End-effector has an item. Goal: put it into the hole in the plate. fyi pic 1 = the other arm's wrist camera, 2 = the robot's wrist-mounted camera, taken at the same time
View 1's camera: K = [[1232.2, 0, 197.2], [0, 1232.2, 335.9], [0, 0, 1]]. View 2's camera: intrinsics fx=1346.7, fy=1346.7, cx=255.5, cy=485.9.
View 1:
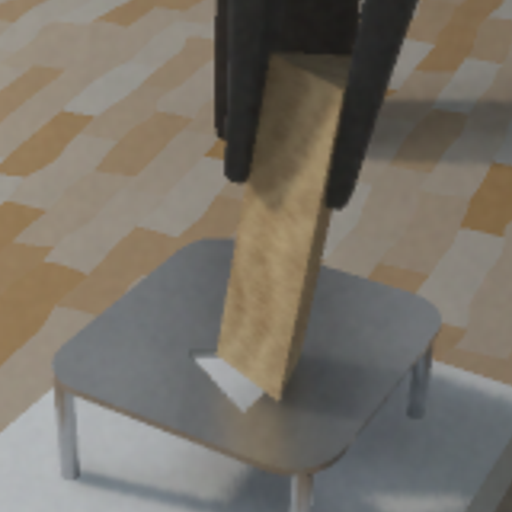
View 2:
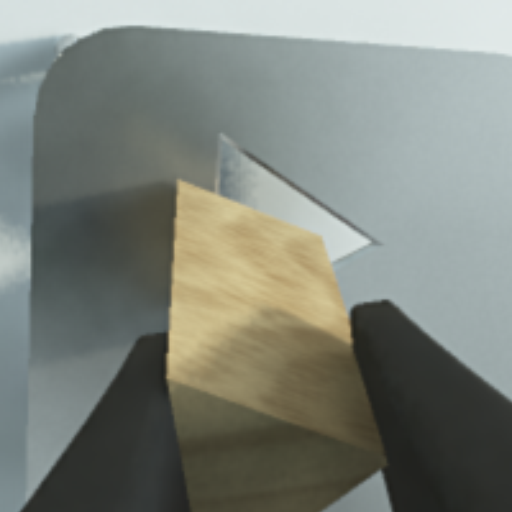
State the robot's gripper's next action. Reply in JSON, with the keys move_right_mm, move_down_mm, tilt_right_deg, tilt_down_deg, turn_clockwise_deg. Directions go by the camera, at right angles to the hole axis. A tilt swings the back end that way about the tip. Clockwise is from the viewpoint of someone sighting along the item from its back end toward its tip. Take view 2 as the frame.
{"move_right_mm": 5.3, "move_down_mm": -0.9, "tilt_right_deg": 6, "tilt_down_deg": -4, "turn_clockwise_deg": 13}
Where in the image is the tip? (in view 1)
(265, 369)
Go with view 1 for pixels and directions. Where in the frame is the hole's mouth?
(243, 370)
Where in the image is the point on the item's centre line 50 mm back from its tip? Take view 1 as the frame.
(302, 181)
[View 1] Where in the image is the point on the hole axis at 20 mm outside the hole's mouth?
(245, 300)
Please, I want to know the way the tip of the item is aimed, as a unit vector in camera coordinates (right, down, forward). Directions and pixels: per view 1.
[-0.13, 0.82, 0.55]
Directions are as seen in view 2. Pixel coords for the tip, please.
(234, 248)
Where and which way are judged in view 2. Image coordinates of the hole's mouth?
(270, 239)
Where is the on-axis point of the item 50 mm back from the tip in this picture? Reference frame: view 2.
(246, 374)
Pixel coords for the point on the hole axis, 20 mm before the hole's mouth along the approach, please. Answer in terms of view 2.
(294, 268)
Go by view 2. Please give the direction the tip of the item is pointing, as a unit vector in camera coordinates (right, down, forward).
[-0.04, -0.43, 0.90]
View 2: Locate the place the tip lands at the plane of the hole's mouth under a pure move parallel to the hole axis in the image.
(232, 246)
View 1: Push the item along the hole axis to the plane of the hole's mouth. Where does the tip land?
(264, 374)
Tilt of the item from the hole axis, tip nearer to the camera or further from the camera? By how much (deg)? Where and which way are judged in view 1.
Nearer, 1°
